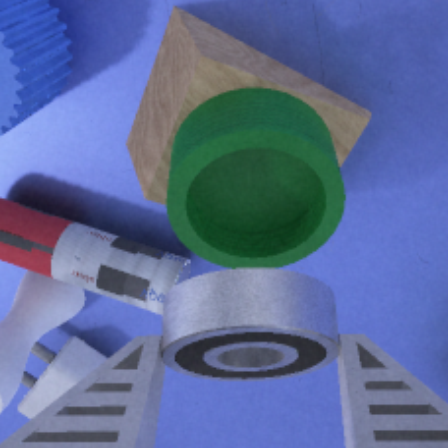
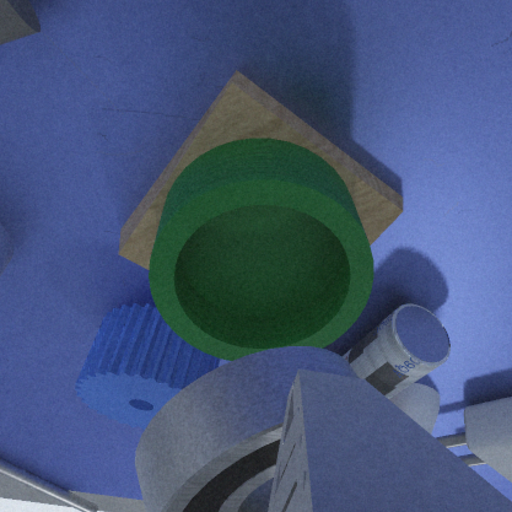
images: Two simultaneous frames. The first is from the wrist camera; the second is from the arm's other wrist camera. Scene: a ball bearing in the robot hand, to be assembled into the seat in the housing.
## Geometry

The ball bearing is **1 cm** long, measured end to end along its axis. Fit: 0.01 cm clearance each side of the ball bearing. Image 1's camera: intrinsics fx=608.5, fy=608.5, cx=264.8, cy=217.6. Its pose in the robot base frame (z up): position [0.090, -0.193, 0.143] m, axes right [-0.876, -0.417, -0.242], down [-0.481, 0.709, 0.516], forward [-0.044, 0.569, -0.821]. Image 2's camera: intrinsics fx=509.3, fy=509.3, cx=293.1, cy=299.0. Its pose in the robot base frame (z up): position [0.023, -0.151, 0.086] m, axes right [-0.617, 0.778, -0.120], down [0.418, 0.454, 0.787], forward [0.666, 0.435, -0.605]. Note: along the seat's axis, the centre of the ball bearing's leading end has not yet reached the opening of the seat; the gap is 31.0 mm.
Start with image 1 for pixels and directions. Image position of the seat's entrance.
[256, 207]

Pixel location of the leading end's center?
[249, 304]

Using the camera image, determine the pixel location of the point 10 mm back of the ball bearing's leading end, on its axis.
[251, 357]

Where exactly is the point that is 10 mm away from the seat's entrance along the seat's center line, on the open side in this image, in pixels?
[258, 236]

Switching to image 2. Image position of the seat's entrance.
[263, 284]

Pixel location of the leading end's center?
[254, 430]

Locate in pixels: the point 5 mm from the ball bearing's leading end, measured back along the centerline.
[268, 461]

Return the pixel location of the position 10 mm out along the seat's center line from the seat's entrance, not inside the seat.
[265, 319]

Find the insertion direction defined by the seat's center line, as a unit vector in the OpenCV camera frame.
[-0.08, -0.61, 0.79]

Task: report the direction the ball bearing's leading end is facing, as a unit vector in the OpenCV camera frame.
[-0.41, -0.63, 0.66]

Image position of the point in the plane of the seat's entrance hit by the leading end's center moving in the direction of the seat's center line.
[251, 294]

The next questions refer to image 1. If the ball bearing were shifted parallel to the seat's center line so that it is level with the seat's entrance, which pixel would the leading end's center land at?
[244, 201]

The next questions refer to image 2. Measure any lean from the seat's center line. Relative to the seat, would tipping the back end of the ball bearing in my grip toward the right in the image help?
No

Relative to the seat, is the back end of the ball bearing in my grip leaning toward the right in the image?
Yes

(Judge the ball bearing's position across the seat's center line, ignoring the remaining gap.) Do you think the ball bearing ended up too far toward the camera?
No

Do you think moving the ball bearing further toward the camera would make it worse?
No

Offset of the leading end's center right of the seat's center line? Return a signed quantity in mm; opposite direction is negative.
-2.4

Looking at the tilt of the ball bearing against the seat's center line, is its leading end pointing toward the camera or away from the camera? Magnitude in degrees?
Toward, 5.6 degrees

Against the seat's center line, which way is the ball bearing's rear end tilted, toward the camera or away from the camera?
Away

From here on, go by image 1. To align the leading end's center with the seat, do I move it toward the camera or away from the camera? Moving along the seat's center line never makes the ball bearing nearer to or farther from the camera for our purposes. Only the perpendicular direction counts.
Away

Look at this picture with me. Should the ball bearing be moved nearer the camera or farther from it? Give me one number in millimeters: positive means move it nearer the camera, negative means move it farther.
-1.9 mm

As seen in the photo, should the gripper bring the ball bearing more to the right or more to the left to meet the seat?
It should bring it more to the right.
